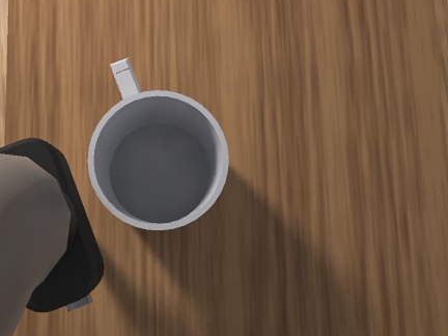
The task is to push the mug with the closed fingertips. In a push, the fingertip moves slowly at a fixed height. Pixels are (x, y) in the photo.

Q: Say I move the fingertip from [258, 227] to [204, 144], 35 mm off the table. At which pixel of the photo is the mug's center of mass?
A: [156, 160]

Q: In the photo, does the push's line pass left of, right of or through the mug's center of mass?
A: Right of it

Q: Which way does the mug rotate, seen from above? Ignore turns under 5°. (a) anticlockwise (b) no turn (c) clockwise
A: a
